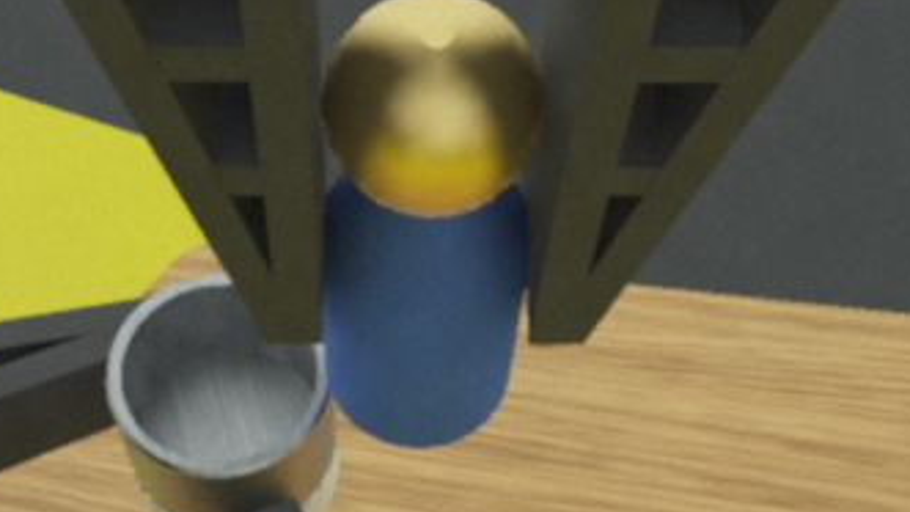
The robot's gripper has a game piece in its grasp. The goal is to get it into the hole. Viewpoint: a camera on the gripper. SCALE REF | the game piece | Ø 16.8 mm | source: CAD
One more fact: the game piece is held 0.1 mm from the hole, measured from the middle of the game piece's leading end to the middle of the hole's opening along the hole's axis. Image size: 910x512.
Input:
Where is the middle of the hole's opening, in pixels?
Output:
(219, 370)
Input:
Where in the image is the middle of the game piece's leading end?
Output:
(417, 365)
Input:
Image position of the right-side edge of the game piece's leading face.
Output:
(503, 359)
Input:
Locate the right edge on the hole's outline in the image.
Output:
(317, 363)
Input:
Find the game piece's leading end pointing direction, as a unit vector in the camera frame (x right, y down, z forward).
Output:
[0.00, 0.43, 0.90]
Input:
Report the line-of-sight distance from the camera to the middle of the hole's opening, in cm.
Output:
14.2 cm
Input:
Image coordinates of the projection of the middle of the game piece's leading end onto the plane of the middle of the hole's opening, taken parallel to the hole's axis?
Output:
(417, 366)
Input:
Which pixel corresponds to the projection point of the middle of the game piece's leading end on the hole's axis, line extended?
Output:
(219, 369)
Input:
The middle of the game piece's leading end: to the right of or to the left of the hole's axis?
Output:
Right
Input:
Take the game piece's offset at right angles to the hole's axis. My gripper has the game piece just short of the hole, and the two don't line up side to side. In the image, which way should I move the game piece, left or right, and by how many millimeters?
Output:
Left, 18.0 mm
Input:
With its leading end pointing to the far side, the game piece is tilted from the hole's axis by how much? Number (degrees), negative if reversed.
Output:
0.0
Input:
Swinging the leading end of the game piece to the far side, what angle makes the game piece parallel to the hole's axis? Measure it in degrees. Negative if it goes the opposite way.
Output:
0.0
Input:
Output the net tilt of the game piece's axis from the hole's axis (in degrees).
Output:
0.0 degrees
